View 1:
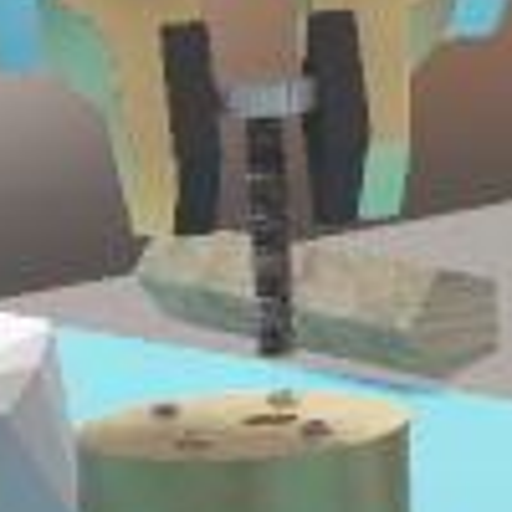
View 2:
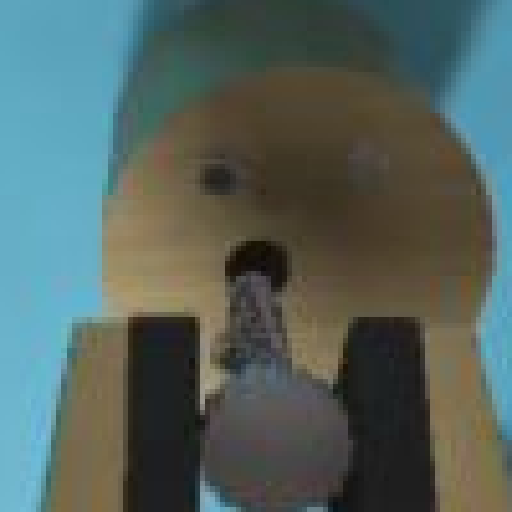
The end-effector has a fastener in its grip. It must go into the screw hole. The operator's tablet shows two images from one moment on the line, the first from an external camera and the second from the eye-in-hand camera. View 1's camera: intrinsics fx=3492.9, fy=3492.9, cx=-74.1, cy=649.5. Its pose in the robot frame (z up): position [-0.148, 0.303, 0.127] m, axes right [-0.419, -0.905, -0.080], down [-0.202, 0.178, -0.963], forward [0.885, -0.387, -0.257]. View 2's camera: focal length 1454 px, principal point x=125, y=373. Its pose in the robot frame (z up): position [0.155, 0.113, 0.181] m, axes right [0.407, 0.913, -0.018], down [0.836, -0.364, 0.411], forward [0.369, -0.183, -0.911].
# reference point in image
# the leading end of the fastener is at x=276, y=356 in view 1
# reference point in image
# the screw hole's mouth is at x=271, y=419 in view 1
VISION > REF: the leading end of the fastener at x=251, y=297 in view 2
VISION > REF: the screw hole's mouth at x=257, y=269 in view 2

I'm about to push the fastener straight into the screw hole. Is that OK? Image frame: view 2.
No. Shift the fastener 1.1 mm right. Then push it straight in.
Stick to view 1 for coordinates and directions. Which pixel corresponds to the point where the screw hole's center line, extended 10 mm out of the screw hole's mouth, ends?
x=266, y=335
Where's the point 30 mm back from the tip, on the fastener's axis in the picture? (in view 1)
x=263, y=99
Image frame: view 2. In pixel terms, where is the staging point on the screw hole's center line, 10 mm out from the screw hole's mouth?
x=264, y=307
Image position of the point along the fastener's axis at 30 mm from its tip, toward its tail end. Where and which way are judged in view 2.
x=273, y=440
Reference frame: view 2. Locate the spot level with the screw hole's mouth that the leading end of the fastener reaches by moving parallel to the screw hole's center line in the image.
x=246, y=269
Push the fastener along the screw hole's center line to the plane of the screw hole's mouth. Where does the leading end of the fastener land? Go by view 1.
x=280, y=418
